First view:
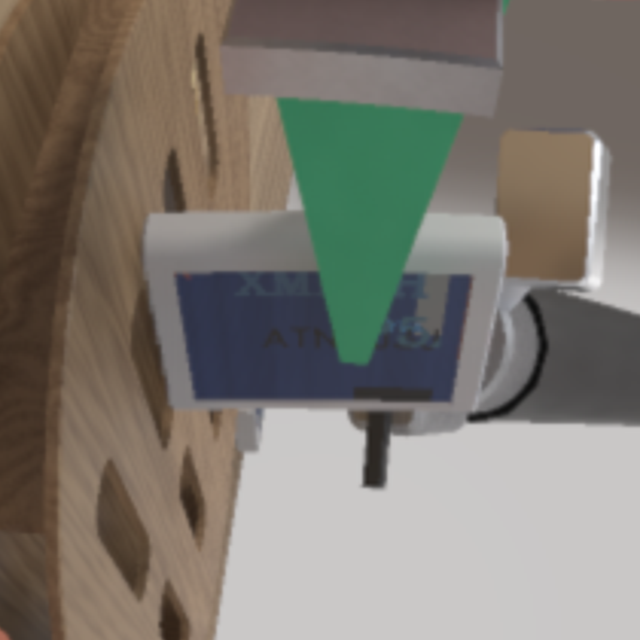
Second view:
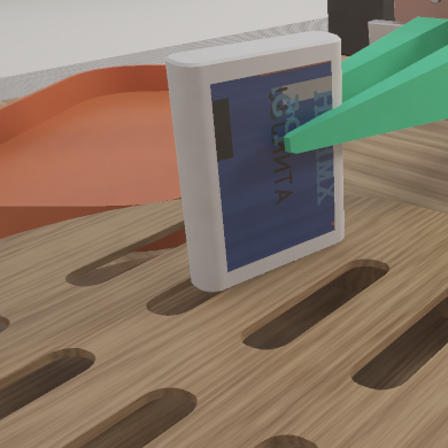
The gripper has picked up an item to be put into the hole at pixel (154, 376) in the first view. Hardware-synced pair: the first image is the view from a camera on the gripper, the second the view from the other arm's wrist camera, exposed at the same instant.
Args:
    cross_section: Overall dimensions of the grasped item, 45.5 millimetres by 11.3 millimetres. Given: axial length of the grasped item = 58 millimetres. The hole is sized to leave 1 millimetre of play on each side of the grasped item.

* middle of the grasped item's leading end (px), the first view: (159, 318)
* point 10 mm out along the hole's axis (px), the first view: (208, 380)
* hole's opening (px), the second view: (228, 272)
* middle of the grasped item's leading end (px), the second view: (272, 258)
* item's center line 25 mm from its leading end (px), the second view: (267, 173)
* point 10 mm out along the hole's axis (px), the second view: (222, 238)
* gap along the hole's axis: 1 mm
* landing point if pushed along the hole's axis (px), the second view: (273, 262)
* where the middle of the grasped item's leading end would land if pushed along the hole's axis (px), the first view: (153, 317)
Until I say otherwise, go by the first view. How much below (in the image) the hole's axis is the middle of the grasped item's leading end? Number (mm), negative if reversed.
-11
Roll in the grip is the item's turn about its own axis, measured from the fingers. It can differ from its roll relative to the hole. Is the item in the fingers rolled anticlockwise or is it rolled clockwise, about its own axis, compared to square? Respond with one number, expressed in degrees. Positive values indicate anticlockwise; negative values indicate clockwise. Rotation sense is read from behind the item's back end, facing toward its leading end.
-11
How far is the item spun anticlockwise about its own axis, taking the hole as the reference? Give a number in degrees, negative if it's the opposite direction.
-11
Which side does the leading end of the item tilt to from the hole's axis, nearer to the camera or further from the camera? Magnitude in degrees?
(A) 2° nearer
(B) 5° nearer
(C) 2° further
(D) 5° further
A
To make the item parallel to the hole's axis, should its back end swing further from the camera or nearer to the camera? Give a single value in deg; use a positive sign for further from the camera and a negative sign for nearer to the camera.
-2
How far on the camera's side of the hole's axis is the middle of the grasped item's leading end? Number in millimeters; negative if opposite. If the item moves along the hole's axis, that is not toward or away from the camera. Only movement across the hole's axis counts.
+5
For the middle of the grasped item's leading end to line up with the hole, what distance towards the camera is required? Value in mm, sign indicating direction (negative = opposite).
-5
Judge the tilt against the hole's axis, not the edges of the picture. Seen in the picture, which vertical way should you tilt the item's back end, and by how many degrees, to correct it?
Down, 5°
